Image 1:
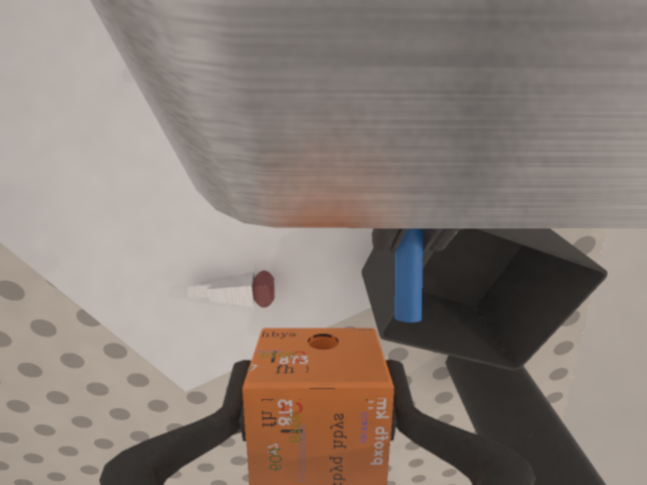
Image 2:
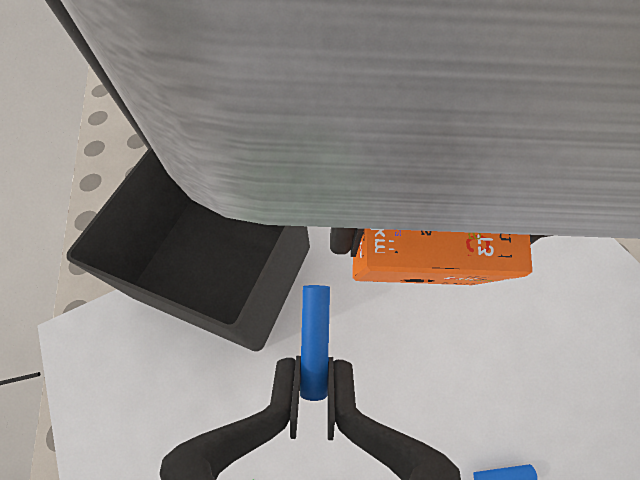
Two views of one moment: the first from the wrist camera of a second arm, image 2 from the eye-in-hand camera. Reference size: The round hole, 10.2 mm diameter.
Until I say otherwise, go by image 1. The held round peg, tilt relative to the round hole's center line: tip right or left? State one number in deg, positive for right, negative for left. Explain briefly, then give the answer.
Tip at (407, 318)
30 mm back along its center line: (409, 234)
If it were straight, that would be at (414, 237)
The difference has a component of 3.5 px left
At about 2.98 px/mm, that's 3.5 / 2.98 = 1.2 mm
Its tail end leans asin(1.2 / 30) = 2° that way, so its tip points right
So: 2
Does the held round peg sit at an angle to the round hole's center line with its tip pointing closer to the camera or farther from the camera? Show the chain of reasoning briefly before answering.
If it were straight, the held round peg would be seen about 64° from end-on
It's seen about 74° from end-on
Its tail end leans 74 - 64 = 10° farther from the camera, so its tip points closer to the camera
So: closer
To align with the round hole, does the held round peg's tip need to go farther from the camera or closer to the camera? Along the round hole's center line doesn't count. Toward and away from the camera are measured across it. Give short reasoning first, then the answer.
Image 1: tip at (407, 318), round hole at (323, 341)
Image 2: tip at (316, 286), round hole at (417, 280)
Let g be the gap along the axis, d the offset away from image 1's camera, and s the offset to the right in image 1
s ≈ 28.4 mm
In image 1 it looks 8.2 mm out along the axis: 0.86 g + 0.5 d - 0.07 s = 8.2
In image 2 it looks 2.3 mm out along the axis: 1.0 g + 0.08 d - 0.04 s = 2.3
Solving: g = 2.1 mm, d = 16.8 mm
So: closer
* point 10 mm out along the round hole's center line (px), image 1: (323, 313)
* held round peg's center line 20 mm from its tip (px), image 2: (314, 346)
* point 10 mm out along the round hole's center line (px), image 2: (417, 314)
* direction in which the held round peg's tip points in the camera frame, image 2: [0.03, -1.00, 0.00]
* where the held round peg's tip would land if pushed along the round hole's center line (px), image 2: (316, 280)
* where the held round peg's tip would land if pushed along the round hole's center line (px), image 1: (407, 323)
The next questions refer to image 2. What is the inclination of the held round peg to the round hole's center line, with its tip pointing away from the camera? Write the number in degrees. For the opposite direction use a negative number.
-11
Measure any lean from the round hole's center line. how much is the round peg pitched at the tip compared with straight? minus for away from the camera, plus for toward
+11°
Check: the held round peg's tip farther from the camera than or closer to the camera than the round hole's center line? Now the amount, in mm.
7.6 mm farther
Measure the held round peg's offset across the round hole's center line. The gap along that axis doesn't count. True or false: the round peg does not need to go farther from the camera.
True
